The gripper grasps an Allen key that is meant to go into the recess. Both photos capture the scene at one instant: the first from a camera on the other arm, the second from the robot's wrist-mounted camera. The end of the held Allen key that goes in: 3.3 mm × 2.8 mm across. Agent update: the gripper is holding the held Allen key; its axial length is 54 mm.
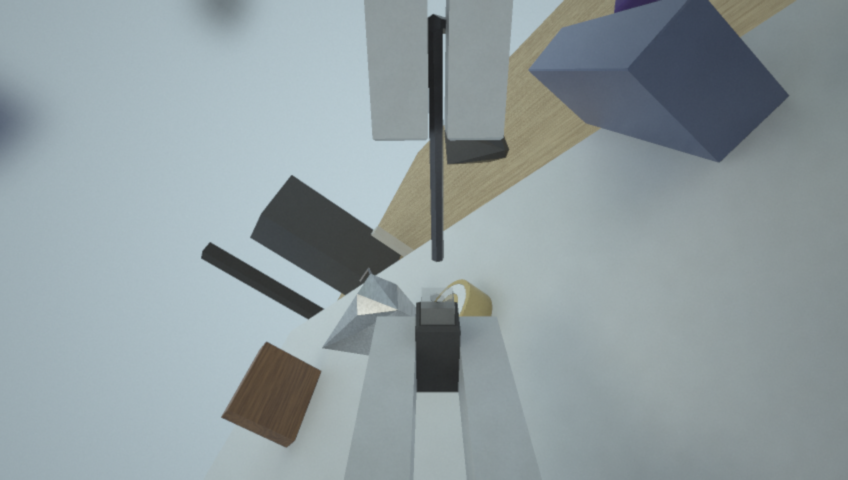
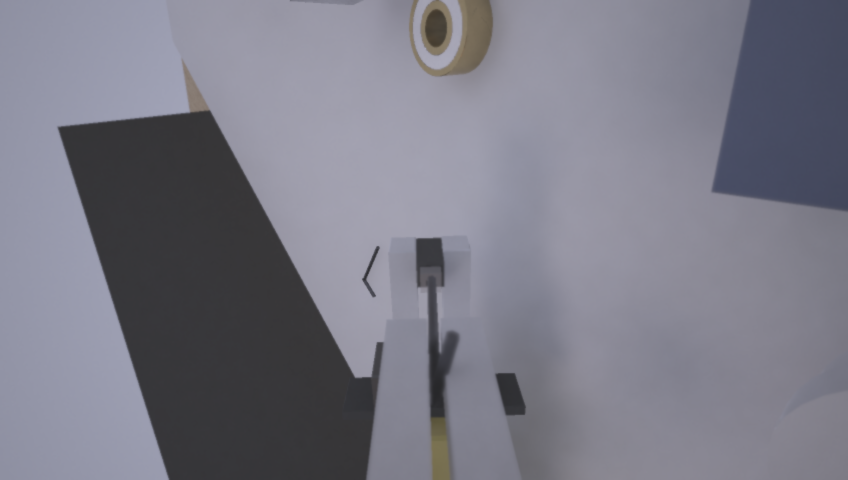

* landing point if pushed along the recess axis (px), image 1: (437, 282)
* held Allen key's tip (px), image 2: (431, 278)
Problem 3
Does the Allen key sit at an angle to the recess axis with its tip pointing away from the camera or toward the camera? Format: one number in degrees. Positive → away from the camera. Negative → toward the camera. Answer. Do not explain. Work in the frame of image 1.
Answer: -1
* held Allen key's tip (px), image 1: (437, 259)
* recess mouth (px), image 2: (430, 283)
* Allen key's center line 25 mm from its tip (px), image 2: (433, 322)
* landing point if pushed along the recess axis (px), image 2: (431, 268)
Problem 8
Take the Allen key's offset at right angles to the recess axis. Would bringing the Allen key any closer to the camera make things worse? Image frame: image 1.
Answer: No
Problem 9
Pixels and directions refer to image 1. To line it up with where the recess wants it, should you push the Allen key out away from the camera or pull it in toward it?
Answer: Pull in
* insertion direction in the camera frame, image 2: [-0.01, -0.45, 0.89]
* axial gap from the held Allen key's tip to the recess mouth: 7 mm
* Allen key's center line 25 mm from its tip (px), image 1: (436, 163)
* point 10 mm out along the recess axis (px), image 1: (437, 263)
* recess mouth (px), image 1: (437, 297)
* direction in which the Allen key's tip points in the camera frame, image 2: [0.01, -0.43, 0.90]
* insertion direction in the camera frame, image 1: [0.01, 0.89, 0.46]
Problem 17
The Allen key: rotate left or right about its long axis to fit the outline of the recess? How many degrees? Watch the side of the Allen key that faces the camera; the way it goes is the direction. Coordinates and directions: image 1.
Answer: Can't tell exactly from this view: somewhere between 3° left and 27° right. A closer look or another angle would help.
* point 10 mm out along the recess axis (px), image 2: (431, 298)
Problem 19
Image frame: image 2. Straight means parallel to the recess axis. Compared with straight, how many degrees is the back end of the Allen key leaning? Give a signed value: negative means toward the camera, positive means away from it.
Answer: -2°
